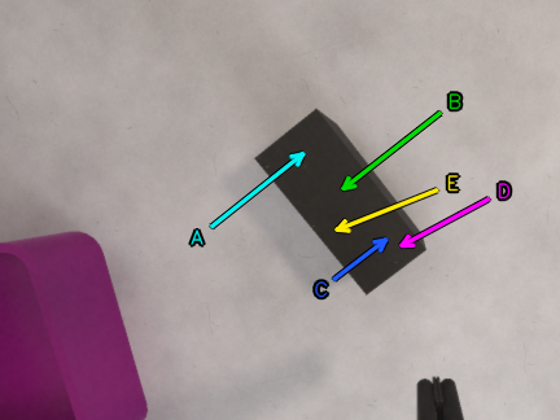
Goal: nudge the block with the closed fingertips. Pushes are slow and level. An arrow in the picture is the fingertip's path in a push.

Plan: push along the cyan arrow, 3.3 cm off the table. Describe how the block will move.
It slides, and turns clockwise by about 25° (seen from above).
